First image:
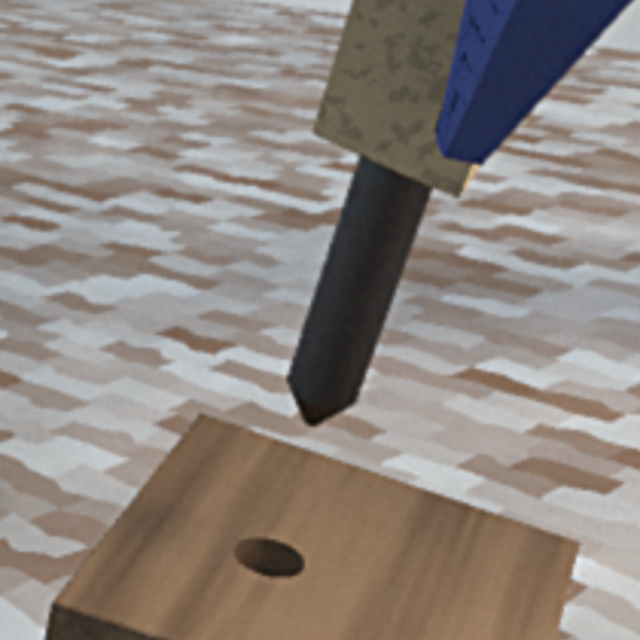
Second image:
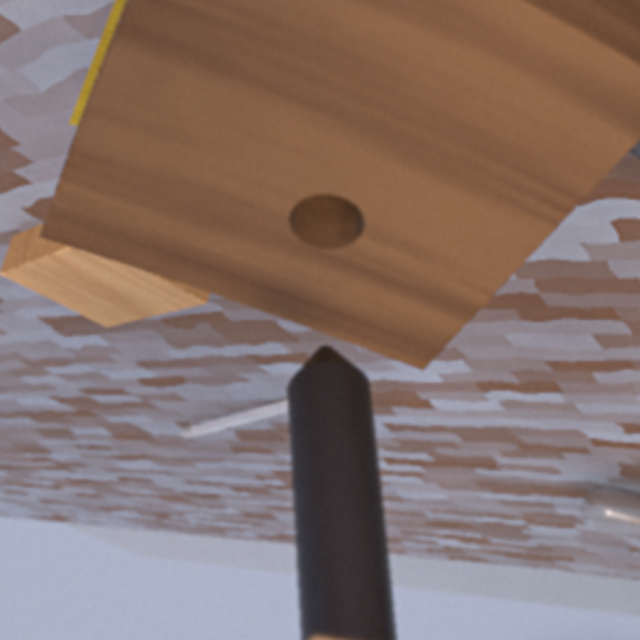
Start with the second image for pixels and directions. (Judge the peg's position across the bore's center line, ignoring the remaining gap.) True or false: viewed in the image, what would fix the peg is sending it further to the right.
False
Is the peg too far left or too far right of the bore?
right
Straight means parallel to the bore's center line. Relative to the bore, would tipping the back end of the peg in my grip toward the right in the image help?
No
